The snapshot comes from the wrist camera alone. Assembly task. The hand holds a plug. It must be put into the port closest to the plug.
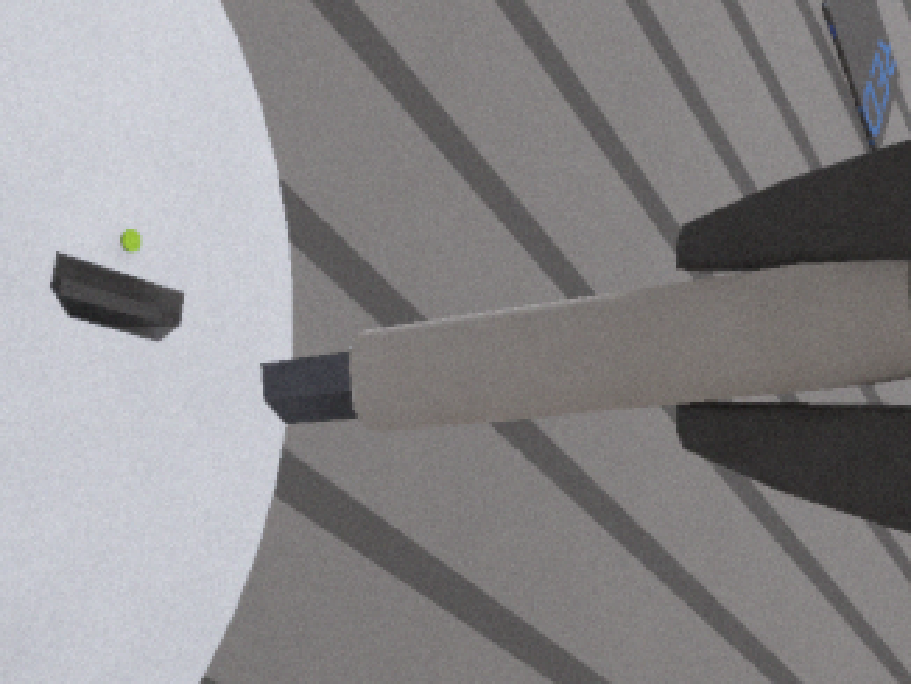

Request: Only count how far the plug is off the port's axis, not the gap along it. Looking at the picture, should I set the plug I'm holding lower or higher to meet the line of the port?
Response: higher
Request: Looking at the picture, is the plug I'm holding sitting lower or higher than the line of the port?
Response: lower
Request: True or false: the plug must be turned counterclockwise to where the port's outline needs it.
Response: False
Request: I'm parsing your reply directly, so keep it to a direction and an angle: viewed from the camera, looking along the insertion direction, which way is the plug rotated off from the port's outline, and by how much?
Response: counterclockwise 12°
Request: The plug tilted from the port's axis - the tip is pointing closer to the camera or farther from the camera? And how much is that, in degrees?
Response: 1° closer
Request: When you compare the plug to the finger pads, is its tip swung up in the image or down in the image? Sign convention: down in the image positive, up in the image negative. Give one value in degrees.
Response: 7
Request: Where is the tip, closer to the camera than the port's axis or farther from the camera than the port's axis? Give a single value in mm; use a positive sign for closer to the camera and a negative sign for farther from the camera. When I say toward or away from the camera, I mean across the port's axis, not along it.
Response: -2
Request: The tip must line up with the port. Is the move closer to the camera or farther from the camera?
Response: Closer
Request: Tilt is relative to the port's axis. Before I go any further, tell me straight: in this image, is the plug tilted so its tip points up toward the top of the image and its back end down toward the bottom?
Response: No
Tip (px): (322, 391)
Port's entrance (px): (119, 301)
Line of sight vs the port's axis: 42°
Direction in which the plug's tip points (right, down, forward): [-0.82, 0.12, 0.56]
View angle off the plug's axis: 51°
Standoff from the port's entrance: 20 mm
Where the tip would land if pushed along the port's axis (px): (136, 386)
